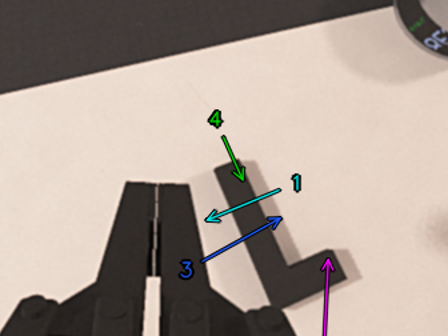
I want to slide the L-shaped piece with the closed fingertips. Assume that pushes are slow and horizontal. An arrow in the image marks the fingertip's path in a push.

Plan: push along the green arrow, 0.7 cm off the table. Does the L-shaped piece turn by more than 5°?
No.
